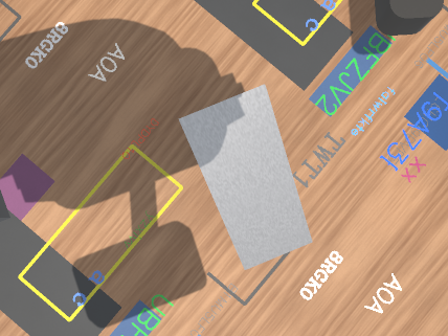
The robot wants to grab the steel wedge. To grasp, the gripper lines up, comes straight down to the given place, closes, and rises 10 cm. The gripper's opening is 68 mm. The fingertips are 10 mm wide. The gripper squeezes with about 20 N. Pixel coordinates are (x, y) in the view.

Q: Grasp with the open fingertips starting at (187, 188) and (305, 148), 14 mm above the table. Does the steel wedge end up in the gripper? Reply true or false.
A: true
